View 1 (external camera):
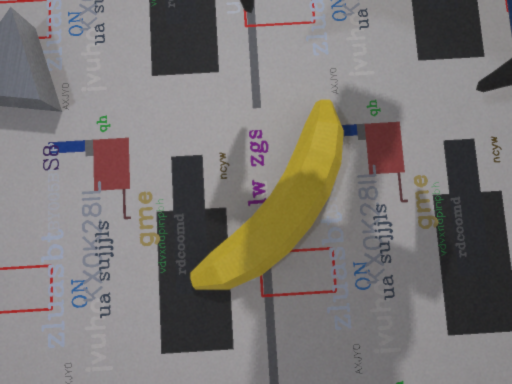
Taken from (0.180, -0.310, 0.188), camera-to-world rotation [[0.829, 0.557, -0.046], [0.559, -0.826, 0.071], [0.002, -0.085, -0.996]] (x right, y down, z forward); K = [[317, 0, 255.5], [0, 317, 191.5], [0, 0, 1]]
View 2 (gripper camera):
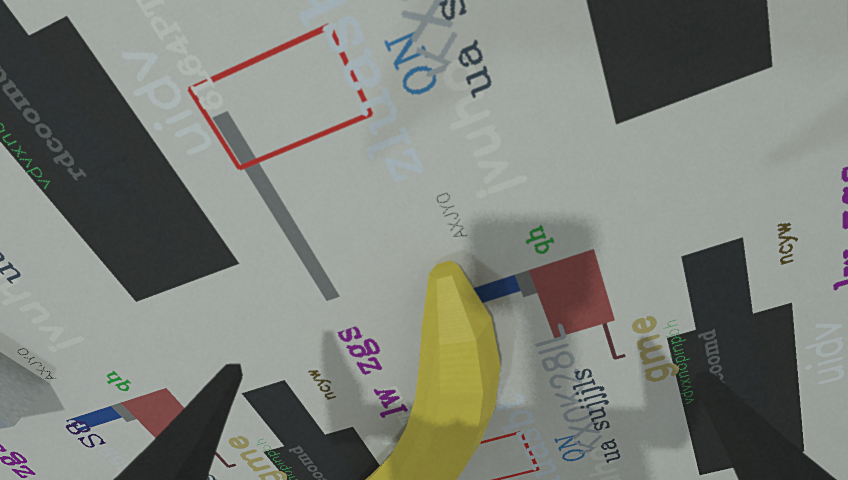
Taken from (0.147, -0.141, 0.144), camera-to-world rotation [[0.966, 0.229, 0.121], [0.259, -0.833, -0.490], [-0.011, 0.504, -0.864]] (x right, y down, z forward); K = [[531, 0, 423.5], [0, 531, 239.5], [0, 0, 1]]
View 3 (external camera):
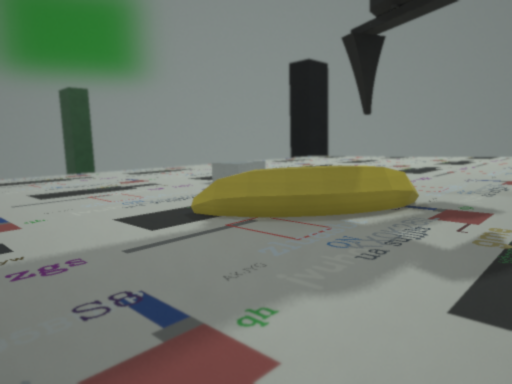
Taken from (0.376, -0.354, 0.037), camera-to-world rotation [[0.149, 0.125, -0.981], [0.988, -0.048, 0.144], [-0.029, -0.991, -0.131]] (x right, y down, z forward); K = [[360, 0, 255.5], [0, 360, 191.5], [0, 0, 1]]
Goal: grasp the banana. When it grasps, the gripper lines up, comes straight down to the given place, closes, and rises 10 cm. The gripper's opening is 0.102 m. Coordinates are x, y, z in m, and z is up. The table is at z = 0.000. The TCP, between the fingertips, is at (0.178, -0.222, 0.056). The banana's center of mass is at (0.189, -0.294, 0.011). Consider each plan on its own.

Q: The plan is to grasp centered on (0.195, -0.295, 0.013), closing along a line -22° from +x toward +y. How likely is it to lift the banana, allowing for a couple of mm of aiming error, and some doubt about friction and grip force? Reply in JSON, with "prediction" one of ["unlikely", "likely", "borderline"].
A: {"prediction": "borderline"}

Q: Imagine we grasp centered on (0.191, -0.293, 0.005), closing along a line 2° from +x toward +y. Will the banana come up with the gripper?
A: Yes

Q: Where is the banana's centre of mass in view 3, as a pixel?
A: (314, 191)

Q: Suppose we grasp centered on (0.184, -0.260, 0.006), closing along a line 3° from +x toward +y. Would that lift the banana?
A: Yes.

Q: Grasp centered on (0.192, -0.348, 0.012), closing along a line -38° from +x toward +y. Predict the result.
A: It slips out of the fingers as they lift.

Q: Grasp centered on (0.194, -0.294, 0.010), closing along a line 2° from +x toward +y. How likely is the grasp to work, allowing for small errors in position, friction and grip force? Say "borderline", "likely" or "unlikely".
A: likely

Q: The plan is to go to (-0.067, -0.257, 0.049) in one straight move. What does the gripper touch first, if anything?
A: Nothing
